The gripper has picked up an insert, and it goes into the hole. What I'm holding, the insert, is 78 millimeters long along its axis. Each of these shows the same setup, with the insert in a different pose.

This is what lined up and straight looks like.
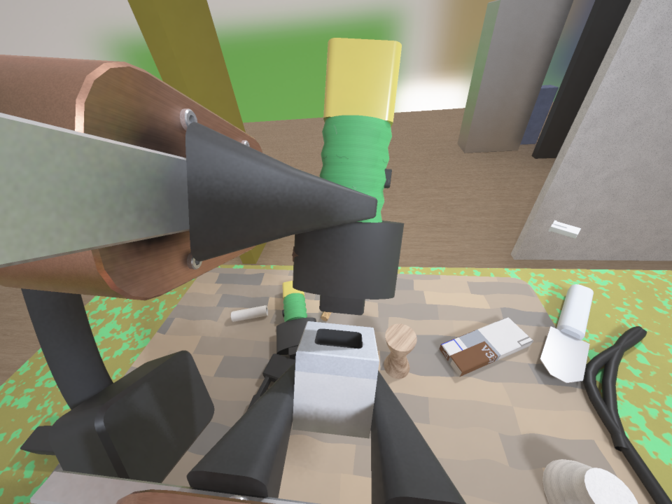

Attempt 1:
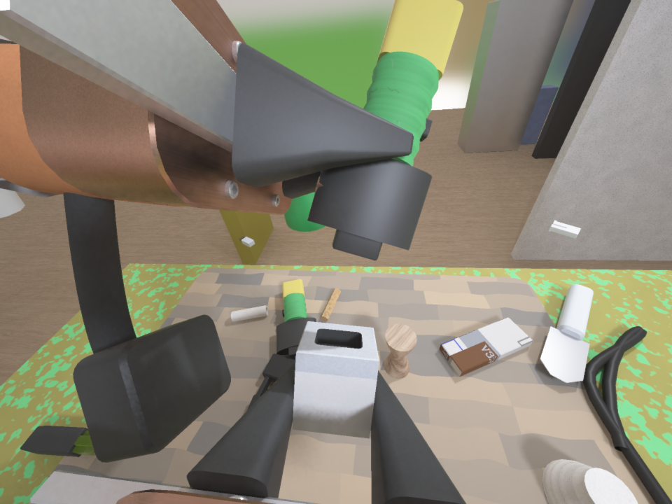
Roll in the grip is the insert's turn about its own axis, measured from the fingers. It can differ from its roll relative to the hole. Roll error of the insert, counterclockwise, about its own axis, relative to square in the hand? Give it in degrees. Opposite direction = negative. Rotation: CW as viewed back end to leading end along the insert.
10

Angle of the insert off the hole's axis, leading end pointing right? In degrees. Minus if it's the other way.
-11

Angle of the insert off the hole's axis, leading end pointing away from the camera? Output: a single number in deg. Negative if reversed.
-8

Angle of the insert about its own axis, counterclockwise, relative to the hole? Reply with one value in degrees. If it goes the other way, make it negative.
5

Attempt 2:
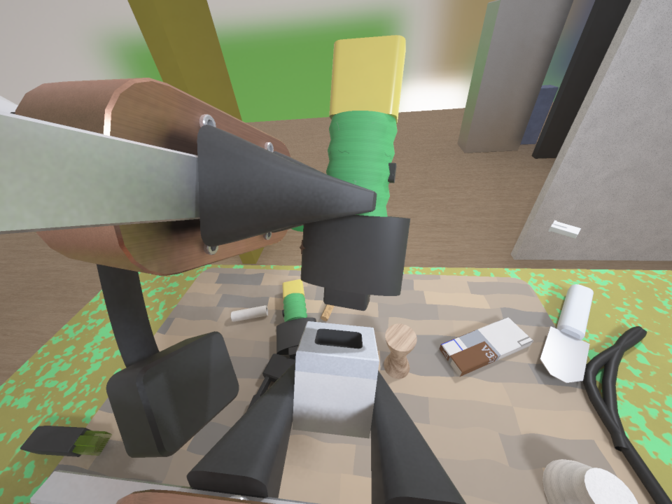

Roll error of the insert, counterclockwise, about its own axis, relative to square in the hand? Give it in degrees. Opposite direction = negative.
0

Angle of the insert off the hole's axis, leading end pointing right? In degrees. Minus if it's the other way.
0

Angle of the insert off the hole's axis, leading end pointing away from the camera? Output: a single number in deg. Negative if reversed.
-1

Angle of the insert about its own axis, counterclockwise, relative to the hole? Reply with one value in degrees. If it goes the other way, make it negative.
-12

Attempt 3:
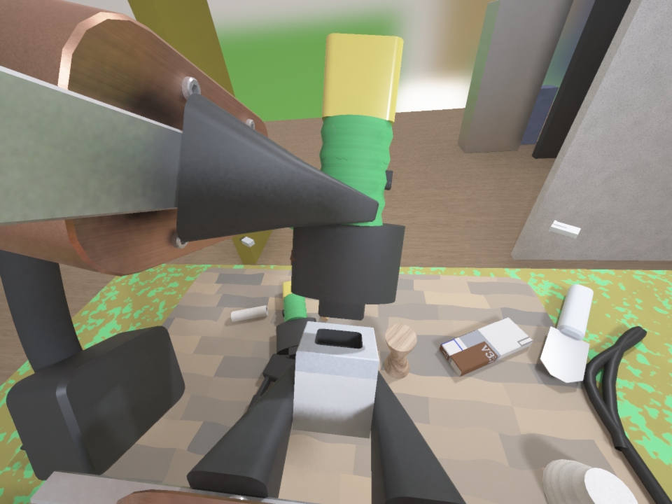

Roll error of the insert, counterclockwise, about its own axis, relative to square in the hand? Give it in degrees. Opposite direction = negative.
0

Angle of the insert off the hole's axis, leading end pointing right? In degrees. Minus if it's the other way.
0

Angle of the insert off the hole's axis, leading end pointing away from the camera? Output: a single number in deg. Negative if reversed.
1

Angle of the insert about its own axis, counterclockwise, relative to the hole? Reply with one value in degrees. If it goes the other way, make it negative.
0

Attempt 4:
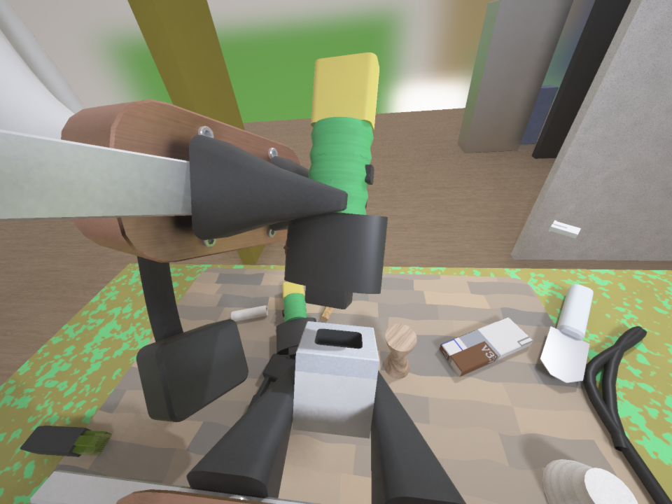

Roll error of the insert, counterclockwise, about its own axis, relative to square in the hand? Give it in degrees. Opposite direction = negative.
8

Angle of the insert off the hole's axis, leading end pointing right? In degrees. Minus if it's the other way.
0

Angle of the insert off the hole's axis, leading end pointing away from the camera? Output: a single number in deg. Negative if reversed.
-7

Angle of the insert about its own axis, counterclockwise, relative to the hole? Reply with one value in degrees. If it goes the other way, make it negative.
-15

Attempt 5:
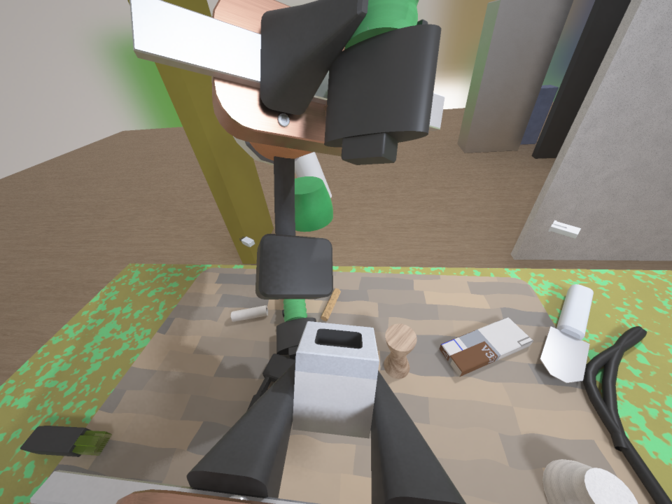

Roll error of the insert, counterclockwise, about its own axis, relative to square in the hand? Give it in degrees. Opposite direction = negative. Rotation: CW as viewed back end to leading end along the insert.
27

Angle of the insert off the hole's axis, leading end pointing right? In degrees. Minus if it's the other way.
0

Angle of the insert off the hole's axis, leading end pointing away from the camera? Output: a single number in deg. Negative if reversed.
-3

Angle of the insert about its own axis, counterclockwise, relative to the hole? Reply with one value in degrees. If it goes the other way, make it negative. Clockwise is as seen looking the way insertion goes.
-34

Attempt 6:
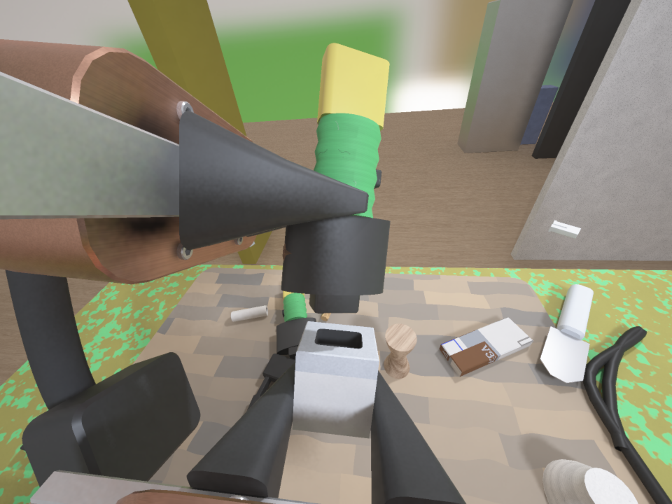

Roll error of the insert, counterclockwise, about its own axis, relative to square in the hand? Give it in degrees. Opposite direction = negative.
20

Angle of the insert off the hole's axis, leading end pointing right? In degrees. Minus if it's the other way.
-1

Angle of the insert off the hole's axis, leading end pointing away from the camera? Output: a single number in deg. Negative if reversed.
-8

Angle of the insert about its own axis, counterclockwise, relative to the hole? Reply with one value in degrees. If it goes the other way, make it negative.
20
